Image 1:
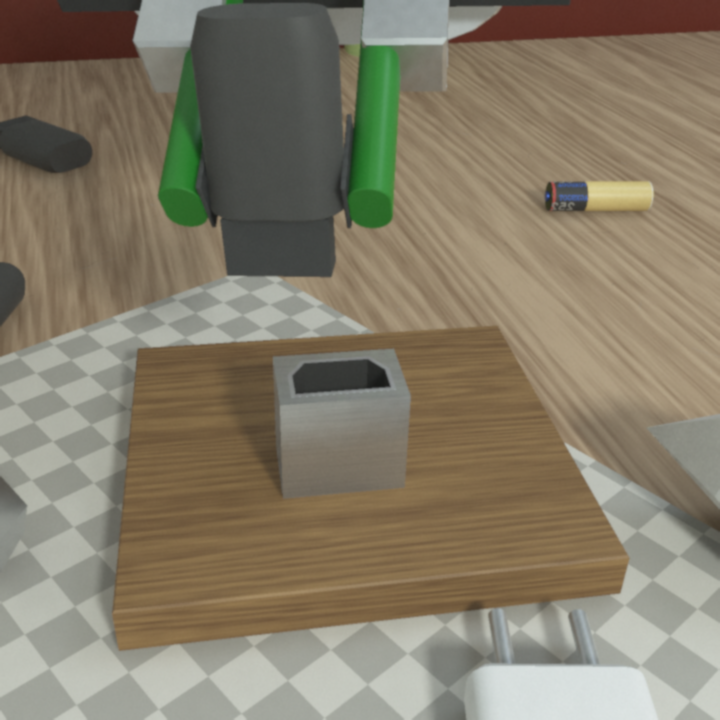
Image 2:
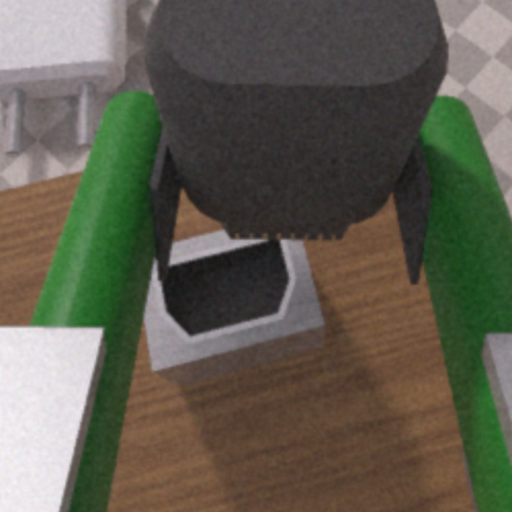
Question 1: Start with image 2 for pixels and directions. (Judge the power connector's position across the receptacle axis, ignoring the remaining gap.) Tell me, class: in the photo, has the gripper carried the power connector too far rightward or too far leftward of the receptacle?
It has carried it too far rightward.
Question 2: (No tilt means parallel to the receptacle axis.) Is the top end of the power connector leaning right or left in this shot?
Right.
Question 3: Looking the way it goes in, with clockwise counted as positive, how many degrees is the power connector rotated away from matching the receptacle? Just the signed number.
+14
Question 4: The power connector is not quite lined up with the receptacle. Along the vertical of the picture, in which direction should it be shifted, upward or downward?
Downward
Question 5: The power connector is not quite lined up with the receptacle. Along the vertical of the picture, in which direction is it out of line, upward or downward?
Upward
